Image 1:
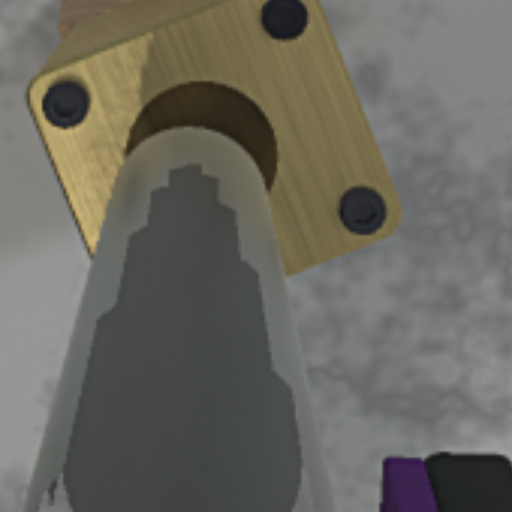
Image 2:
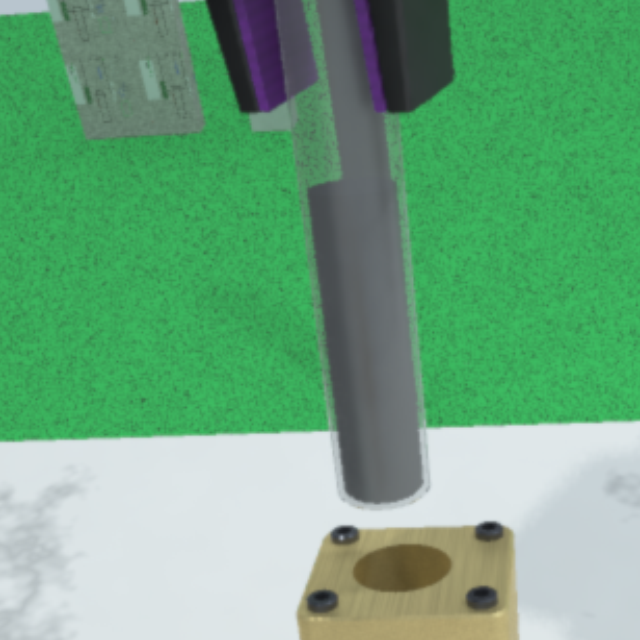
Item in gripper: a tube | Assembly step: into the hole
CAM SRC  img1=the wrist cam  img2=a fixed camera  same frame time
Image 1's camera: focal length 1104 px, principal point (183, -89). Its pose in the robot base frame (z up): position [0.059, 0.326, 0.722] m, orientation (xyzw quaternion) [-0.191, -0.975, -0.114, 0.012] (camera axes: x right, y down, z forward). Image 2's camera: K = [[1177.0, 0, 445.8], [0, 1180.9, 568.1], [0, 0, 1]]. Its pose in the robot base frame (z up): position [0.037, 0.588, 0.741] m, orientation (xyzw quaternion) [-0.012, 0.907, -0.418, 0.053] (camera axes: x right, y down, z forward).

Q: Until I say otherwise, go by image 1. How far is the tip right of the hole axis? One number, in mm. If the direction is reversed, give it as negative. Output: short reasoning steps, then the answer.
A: Tip at (189, 202), hole at (201, 157)
Gap along the axis ≈ 18.3 mm
Pushed straight in, it lands at (189, 164)
Its miss has a component of 12.2 px left
Scale that way ≈ 7.04 px/mm
Offset = 12.2 / 7.04 = 1.7 mm
Answer: -1.7
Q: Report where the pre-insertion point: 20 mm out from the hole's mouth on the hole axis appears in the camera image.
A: (202, 198)
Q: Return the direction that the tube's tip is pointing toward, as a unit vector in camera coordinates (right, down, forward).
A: [0.01, -0.03, 1.00]
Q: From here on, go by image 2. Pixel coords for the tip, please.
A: (384, 491)
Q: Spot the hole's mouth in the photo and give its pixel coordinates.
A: (402, 567)
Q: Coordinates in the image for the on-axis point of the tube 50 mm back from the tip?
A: (358, 252)
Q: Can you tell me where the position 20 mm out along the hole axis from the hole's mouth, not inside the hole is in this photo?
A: (393, 483)
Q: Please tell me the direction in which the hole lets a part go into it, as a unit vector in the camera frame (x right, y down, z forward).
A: [0.07, 0.87, 0.48]
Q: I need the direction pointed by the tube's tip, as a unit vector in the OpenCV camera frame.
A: [0.07, 0.88, 0.47]
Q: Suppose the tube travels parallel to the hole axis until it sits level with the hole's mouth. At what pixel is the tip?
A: (392, 568)
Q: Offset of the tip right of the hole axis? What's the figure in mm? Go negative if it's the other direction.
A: -2.0
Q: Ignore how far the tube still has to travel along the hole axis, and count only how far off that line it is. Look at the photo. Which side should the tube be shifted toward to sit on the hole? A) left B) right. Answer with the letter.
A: B
